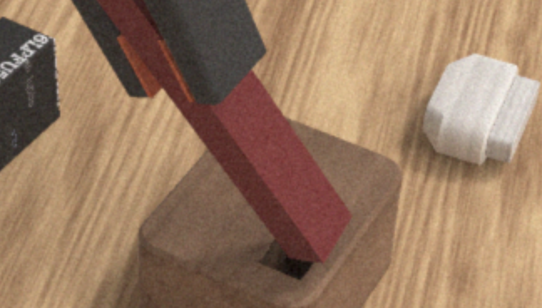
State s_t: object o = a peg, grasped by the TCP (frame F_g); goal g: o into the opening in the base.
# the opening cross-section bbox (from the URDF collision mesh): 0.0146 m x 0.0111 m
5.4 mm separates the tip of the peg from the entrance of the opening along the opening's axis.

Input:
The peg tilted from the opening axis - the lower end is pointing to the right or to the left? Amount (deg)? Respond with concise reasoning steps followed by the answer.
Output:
Lower end at (320, 236)
30 mm back along its center line: (260, 152)
If it were straight, that would be at (329, 140)
The difference has a component of 67.8 px to the left
At about 4.58 px/mm, that's 67.8 / 4.58 = 14.8 mm
Its tail end leans asin(14.8 / 30) = 30° that way, so its lower end points to the right
Answer: 30° right

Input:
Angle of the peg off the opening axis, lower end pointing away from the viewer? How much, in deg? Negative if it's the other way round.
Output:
3

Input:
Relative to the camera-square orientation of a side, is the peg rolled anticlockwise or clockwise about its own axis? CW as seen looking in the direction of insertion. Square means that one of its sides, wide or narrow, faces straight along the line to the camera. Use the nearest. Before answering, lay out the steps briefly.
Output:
Across its lower end, its midline runs from (306, 260) to (335, 213)
Square to the camera, that would run from (296, 254) to (345, 219)
So it's rolled about 34° anticlockwise
Answer: Anticlockwise

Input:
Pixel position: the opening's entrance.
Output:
(294, 251)

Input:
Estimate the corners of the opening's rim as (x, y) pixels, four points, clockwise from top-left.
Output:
(287, 223), (329, 240), (300, 279), (258, 262)

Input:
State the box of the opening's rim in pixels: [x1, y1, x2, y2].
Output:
[258, 223, 329, 279]

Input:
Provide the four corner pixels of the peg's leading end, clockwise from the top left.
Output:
(317, 210), (352, 215), (324, 263), (289, 257)

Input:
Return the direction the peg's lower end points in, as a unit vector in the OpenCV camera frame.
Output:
[0.39, 0.63, 0.67]

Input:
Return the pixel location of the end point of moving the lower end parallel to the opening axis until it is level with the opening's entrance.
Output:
(319, 253)
